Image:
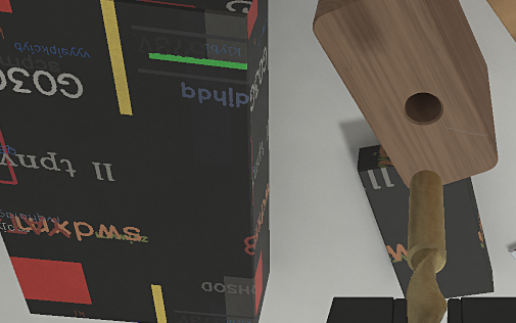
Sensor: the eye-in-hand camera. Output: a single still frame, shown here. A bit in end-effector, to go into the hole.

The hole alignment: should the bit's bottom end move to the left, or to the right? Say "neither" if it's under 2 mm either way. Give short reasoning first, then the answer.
Leading end at (426, 183), hole at (423, 108)
Gap along the axis ≈ 20.6 mm
Pushed straight in, it lands at (426, 121)
Its miss has a component of 3.4 px to the right
Scale that way ≈ 4.45 px/mm
Offset = 3.4 / 4.45 = 0.8 mm
Answer: neither
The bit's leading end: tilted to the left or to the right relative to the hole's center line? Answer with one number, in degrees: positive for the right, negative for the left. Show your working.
Leading end at (426, 183)
30 mm back along its center line: (426, 269)
If it were straight, that would be at (426, 300)
The difference has a component of 0.4 px to the right
At about 5.92 px/mm, that's 0.4 / 5.92 = 0.1 mm
Its back end leans asin(0.1 / 30) = 0° that way
Answer: 0
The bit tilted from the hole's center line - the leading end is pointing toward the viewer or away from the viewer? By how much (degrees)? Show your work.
If it were straight, the bit would be seen about 42° from end-on
It's seen about 28° from end-on
Its back end leans 42 - 28 = 14° toward the viewer, so its leading end points away from the viewer
Answer: Away, 14°
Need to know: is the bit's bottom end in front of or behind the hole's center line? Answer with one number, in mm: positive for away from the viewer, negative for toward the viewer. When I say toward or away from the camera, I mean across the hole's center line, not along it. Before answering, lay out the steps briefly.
Leading end at (426, 183), hole at (423, 108)
Gap along the axis ≈ 20.6 mm
Pushed straight in, it lands at (426, 121)
Its miss has a component of 12.8 px away from the viewer
Scale that way ≈ 3.58 px/mm
Offset = 12.8 / 3.58 = 3.6 mm
Answer: 3.6
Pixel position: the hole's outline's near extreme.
(423, 93)
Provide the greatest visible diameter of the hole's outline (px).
37 px
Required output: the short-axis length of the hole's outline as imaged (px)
30 px
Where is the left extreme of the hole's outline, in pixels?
(404, 108)
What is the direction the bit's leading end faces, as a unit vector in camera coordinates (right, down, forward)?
[0.00, -0.46, 0.89]
